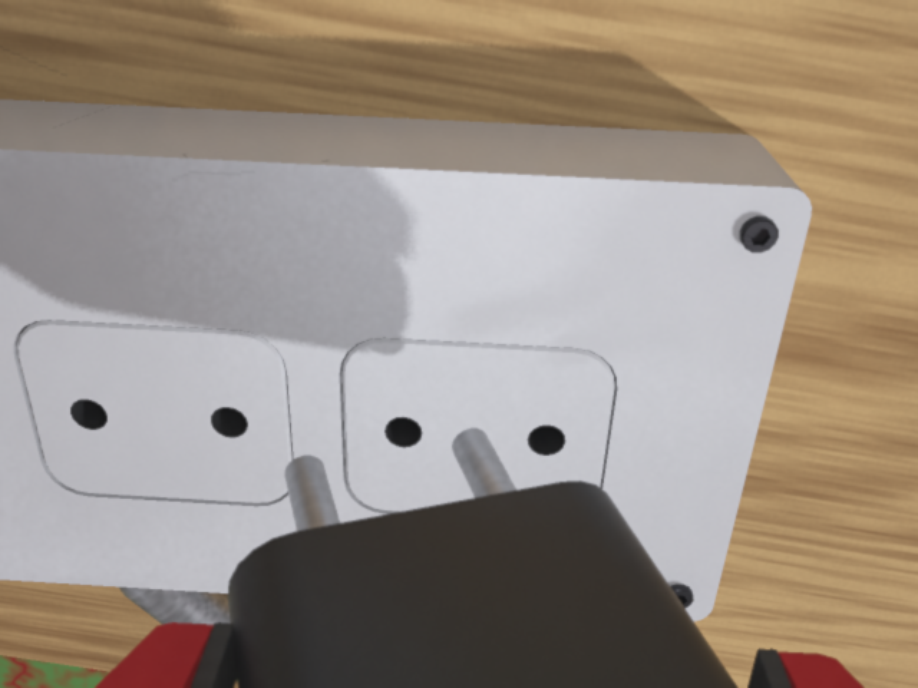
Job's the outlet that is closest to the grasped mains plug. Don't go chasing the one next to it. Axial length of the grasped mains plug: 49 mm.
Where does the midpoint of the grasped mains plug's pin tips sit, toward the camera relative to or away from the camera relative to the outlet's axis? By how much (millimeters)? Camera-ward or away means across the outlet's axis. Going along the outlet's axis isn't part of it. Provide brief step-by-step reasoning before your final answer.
Tip at (388, 454), outlet at (474, 436)
Gap along the axis ≈ 15.6 mm
Pushed straight in, it lands at (402, 380)
Its miss has a component of 46.9 px toward the camera
Scale that way ≈ 6.35 px/mm
Offset = 46.9 / 6.35 = 7.4 mm
Final answer: Toward, 7.4 mm

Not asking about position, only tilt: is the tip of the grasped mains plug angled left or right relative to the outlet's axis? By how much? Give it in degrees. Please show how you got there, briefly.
Tip at (388, 454)
30 mm back along its center line: (471, 671)
If it were straight, that would be at (345, 673)
The difference has a component of 125.6 px right
At about 11.93 px/mm, that's 125.6 / 11.93 = 10.5 mm
Its tail end leans asin(10.5 / 30) = 20° that way, so its tip points left
Final answer: Left, 20°

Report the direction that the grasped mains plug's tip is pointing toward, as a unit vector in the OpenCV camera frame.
[-0.30, -0.51, 0.80]

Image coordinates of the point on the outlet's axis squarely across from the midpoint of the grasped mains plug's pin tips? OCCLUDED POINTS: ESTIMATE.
(470, 514)
